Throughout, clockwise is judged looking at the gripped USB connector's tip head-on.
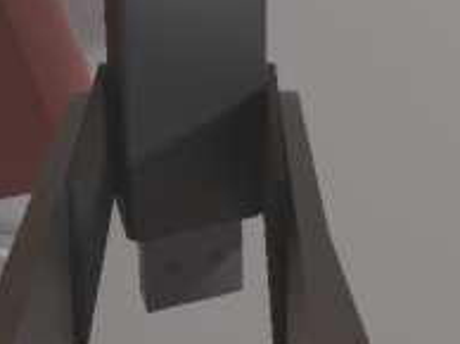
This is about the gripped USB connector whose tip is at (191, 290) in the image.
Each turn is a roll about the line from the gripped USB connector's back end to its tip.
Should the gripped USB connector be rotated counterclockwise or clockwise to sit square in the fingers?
Counterclockwise
